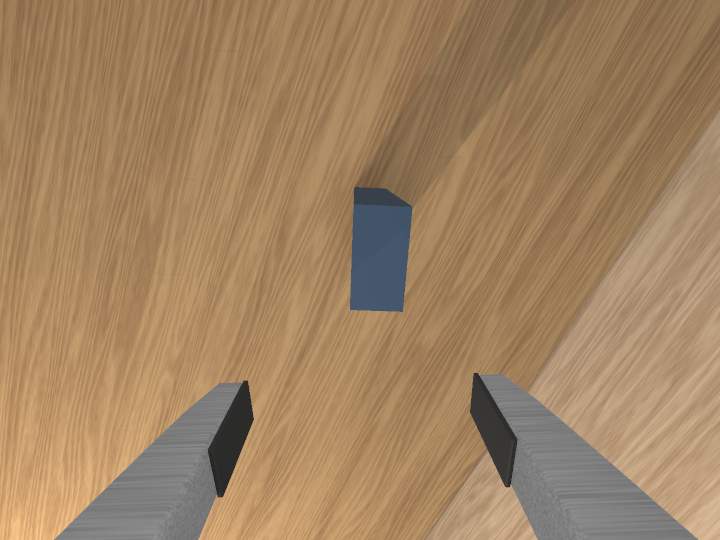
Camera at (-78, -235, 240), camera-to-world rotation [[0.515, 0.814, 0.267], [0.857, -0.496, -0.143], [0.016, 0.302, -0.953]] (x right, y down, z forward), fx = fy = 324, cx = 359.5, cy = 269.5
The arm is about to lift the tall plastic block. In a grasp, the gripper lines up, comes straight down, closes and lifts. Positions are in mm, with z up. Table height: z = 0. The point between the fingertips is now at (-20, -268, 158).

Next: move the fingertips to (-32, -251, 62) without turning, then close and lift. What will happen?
It's held firmly, and lifts cleanly.
